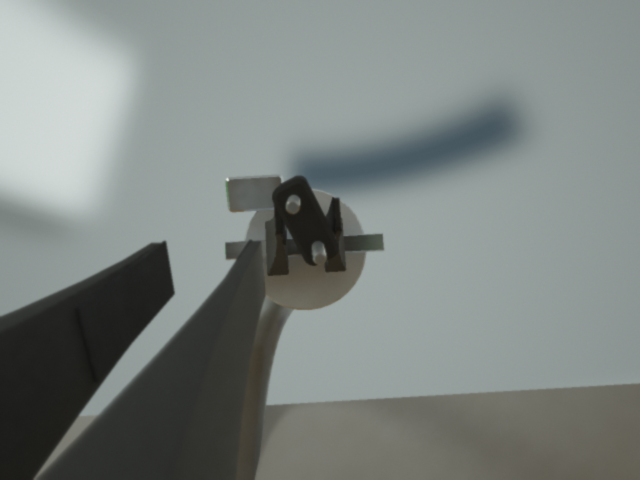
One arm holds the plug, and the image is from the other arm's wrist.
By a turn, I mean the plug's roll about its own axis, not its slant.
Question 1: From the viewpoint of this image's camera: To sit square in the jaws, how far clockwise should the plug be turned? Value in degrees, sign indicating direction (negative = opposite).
+24
